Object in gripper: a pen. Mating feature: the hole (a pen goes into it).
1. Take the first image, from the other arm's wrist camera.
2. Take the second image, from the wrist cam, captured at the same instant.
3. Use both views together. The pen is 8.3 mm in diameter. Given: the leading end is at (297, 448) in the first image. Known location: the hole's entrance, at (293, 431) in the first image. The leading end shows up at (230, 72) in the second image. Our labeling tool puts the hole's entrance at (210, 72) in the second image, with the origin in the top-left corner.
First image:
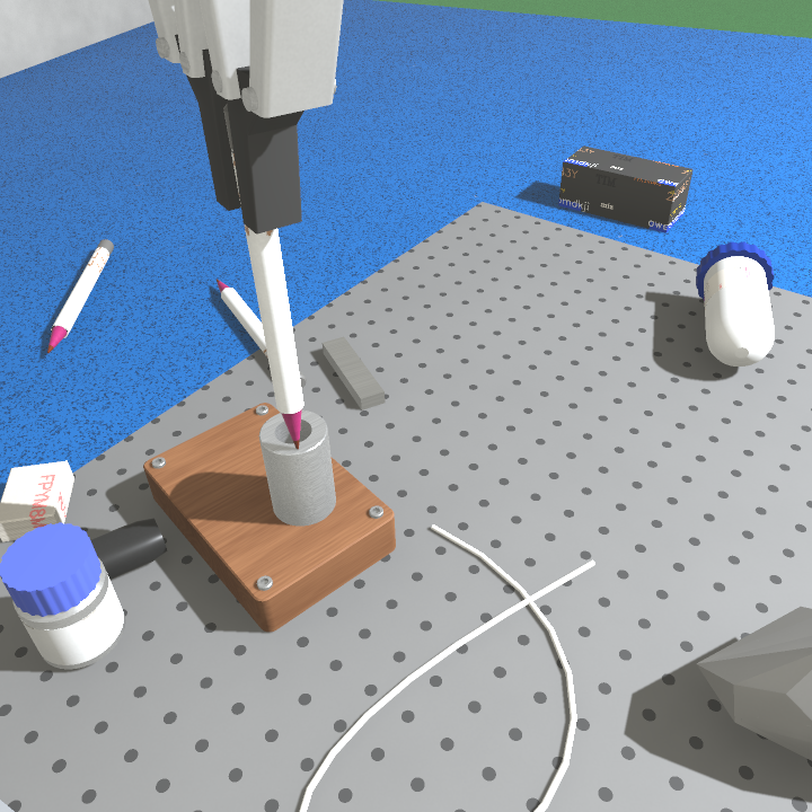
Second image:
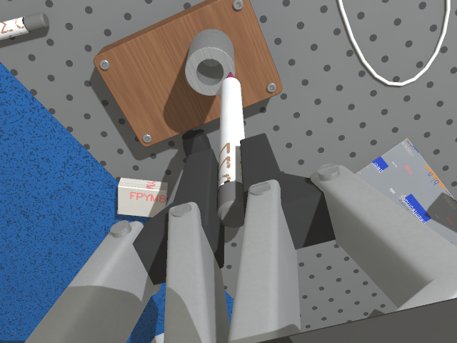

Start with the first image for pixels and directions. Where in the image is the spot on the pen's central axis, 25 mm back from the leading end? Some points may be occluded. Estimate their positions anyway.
(287, 387)
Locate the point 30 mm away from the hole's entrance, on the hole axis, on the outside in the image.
(281, 358)
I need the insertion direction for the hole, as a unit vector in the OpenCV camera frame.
[0.03, 0.78, 0.63]
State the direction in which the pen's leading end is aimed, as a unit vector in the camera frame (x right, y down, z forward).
[0.03, 0.78, 0.63]
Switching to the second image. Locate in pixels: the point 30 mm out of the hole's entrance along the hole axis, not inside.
(208, 96)
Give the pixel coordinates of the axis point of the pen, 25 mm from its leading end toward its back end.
(230, 92)
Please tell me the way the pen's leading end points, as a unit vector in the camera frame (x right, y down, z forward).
[0.00, -0.50, 0.86]
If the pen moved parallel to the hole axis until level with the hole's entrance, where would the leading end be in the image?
(230, 72)
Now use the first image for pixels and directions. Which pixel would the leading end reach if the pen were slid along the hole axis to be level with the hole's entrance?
(297, 449)
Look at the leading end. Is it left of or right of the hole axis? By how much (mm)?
0.5 mm right
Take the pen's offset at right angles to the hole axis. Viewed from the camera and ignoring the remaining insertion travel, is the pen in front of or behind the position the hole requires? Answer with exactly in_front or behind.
in_front
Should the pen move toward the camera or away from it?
away
